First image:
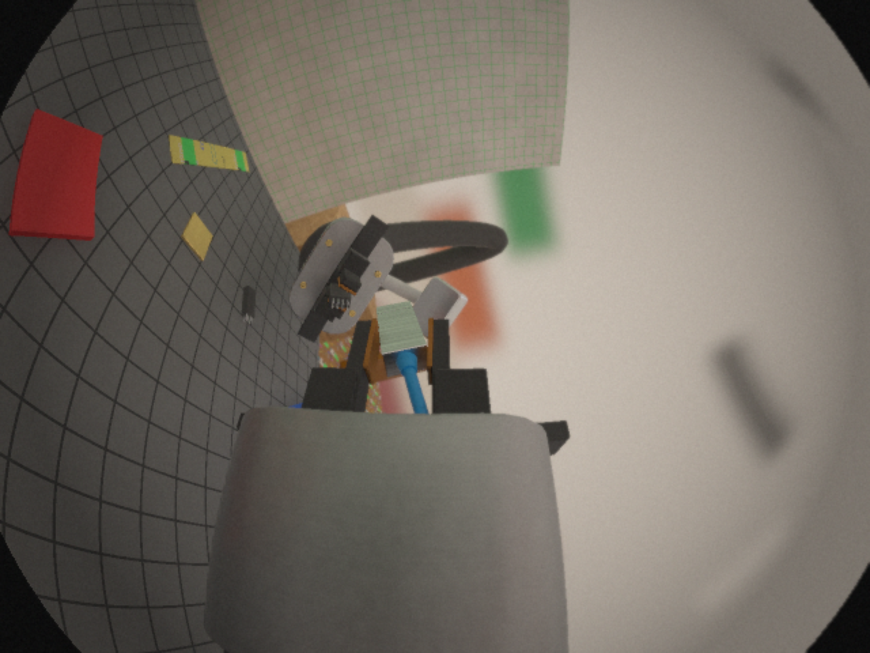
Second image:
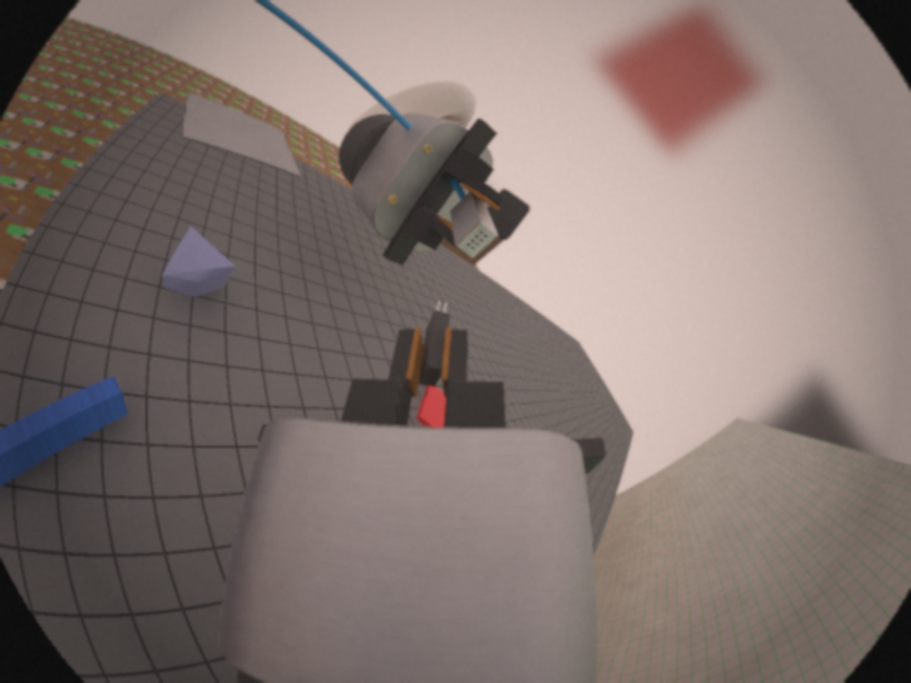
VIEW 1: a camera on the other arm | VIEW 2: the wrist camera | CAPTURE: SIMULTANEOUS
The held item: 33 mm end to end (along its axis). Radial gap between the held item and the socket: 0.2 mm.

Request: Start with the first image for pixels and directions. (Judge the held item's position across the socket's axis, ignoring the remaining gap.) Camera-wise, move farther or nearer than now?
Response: Nearer
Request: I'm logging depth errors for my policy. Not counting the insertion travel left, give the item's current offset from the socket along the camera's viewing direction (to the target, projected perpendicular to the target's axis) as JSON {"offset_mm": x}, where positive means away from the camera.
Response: {"offset_mm": 3.5}
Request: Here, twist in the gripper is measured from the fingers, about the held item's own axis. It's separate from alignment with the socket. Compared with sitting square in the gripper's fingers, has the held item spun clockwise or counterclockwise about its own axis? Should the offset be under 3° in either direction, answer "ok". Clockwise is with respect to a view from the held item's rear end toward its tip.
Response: Clockwise
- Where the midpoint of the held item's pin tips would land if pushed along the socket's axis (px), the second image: (437, 281)
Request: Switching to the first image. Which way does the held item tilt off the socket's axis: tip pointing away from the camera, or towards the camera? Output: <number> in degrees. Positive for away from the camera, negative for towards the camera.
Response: -5
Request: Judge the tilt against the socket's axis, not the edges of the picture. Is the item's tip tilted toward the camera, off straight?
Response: Yes.
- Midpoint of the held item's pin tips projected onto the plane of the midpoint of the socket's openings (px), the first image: (337, 323)
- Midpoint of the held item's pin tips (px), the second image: (439, 309)
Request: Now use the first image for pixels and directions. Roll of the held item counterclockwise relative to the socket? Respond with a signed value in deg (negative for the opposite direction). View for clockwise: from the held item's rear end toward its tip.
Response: +22
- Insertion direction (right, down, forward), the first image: [0.24, 0.45, -0.86]
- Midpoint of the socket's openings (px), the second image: (476, 240)
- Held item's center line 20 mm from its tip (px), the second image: (434, 348)
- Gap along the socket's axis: 19.6 mm
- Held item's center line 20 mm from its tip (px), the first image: (339, 294)
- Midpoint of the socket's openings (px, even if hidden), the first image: (394, 313)
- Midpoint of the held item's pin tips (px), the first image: (340, 305)
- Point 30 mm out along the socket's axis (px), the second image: (488, 282)
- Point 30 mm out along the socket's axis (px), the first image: (389, 290)
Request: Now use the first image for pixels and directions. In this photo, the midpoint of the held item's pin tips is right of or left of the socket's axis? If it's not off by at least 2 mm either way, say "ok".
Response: Left
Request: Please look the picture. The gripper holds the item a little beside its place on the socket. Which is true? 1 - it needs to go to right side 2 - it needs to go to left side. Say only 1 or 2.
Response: 1
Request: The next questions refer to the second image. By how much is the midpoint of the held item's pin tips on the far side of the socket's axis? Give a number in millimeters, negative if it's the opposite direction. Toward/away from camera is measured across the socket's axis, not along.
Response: +17.4
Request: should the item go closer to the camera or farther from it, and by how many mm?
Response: closer to the camera, 17.4 mm
